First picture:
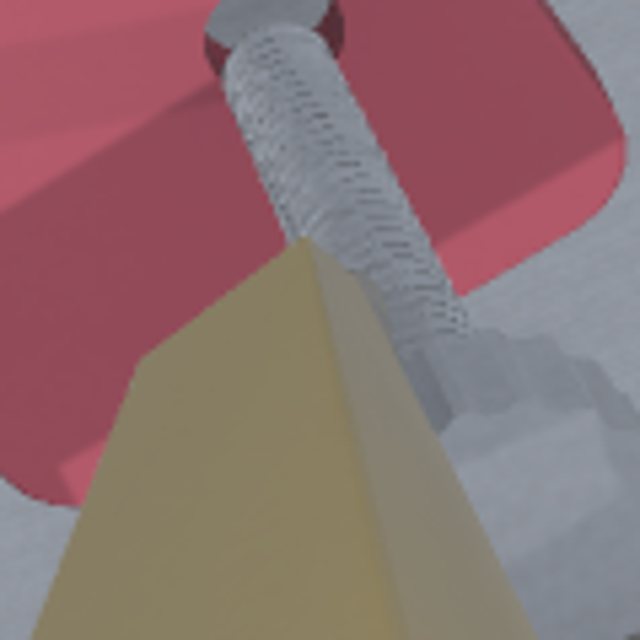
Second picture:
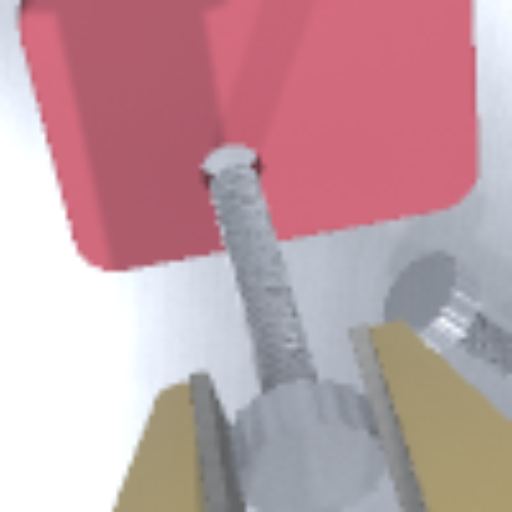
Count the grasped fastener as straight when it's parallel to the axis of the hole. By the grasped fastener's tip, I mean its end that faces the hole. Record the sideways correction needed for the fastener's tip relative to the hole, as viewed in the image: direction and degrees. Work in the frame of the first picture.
Right, 5°

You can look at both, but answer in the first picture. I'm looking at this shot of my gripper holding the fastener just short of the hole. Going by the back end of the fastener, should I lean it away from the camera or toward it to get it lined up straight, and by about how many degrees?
Away from the camera, 3°
